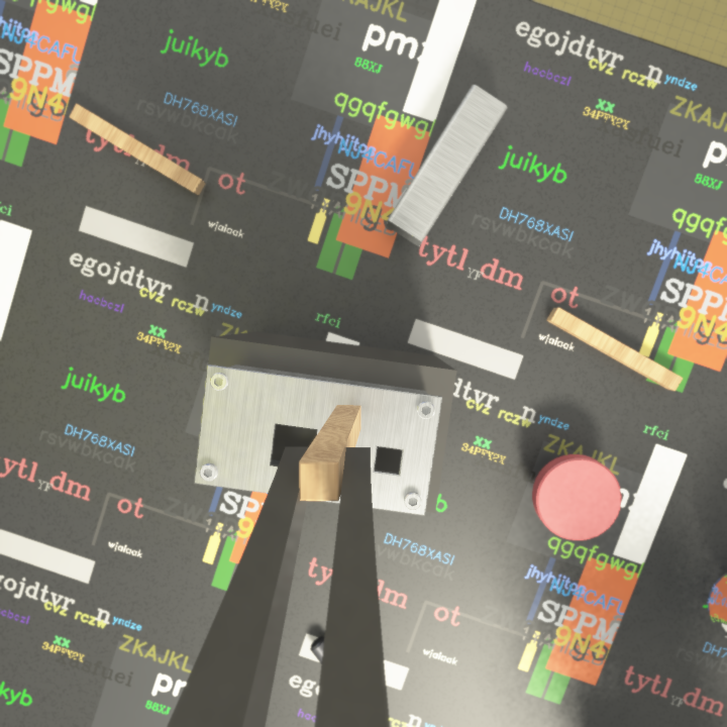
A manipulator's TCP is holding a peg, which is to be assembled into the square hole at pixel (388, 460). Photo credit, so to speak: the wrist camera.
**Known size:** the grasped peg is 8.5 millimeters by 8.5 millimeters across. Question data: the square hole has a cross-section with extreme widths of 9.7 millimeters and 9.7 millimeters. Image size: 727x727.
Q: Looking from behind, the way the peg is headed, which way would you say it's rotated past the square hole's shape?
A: Counterclockwise.
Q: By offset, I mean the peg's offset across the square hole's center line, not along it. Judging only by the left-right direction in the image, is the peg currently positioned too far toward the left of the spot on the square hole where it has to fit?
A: Yes
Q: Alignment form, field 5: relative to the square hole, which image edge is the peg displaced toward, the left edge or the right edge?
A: Left edge
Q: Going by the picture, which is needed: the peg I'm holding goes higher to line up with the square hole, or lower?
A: lower
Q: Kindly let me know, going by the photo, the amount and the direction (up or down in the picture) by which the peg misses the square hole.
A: Up, 19.0 mm
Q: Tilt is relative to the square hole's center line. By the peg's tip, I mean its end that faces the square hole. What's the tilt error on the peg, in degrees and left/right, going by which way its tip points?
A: 1.6° right
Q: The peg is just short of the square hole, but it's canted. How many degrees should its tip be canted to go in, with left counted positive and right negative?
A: +1.6°
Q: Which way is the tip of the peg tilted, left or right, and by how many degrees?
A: Right, 1.6 degrees
